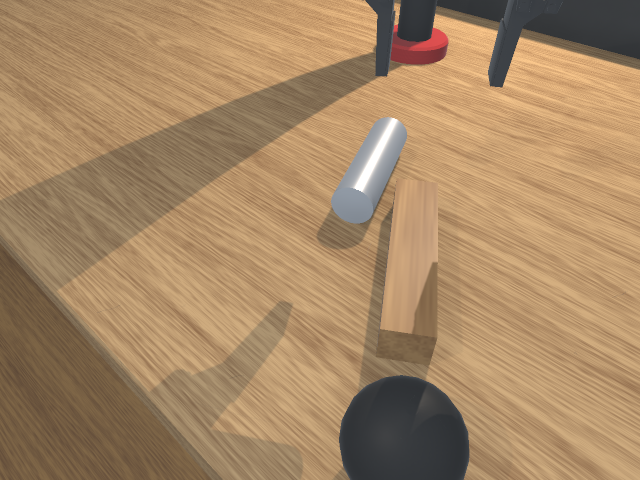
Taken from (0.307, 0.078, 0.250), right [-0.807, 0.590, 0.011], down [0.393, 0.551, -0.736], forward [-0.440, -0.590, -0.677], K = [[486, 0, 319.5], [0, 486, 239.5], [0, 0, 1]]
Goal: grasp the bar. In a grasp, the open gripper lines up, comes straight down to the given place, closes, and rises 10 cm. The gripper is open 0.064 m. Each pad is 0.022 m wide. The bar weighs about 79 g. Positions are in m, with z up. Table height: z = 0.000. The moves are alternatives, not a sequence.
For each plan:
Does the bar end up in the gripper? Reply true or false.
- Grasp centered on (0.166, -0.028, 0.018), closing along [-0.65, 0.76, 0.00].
true
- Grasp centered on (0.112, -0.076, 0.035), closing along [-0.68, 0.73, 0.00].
false
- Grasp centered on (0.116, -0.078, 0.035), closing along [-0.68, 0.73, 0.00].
false
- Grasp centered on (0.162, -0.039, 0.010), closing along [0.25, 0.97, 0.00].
false
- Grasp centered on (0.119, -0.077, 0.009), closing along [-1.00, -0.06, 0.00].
false
